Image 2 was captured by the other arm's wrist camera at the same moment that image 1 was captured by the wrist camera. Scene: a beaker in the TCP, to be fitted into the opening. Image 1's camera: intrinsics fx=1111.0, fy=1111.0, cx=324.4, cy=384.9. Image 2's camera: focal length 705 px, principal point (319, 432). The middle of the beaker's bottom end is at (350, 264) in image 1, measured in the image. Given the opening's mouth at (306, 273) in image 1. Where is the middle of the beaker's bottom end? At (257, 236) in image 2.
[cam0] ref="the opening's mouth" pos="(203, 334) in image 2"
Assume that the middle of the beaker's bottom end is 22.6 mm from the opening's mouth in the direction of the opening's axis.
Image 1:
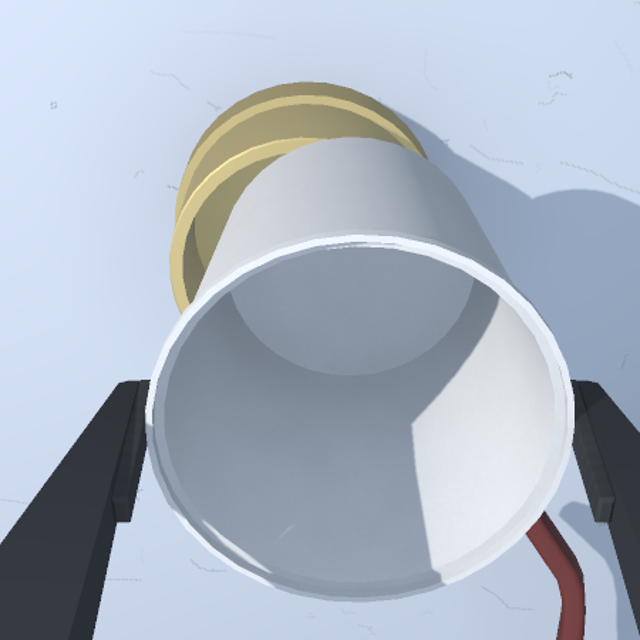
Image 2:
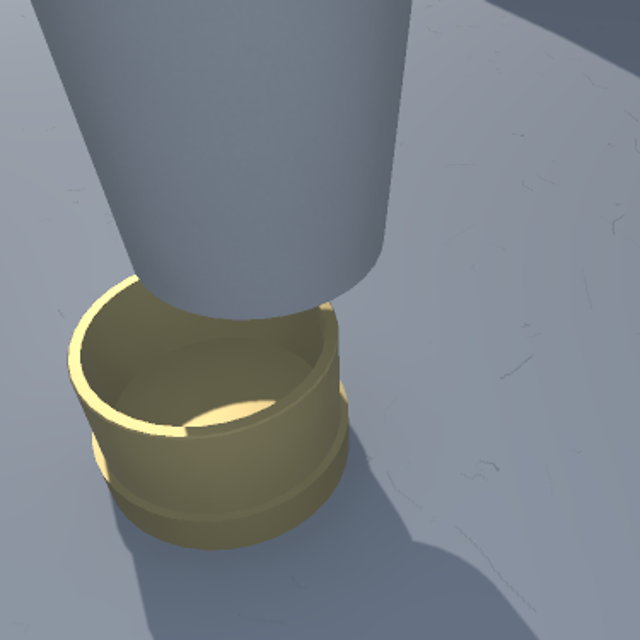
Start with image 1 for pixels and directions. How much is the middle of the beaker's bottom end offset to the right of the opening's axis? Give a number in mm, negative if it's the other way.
9

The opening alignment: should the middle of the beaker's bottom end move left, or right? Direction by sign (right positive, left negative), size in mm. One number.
-9

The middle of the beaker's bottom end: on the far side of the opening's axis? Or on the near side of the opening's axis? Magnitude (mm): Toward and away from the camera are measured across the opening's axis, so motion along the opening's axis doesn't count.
Near side, 12 mm

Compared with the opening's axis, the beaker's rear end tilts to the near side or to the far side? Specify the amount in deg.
0.0 deg
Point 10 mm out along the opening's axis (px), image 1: (306, 291)
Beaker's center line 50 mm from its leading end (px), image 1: (357, 386)
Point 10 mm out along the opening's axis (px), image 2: (196, 299)
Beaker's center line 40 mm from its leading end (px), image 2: (231, 24)
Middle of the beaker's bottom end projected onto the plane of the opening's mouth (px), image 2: (267, 321)
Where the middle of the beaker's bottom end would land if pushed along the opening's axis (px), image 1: (348, 223)
